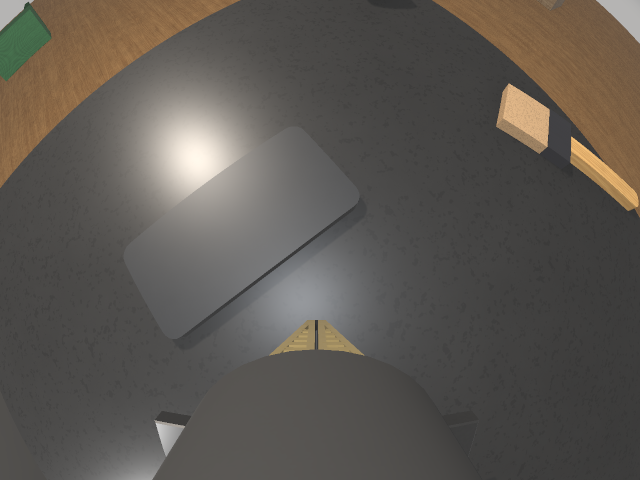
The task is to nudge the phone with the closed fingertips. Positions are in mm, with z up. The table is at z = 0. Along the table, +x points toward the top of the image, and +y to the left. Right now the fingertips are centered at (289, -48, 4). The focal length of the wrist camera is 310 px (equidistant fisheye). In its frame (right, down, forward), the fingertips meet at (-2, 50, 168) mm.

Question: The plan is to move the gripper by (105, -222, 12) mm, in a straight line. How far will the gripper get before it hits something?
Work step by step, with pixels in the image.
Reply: Path of the gripper's tip: (316, 328) to (586, 174)
Height above the table: 4 mm to 16 mm
Nothing is in the way.
Answer: All the way
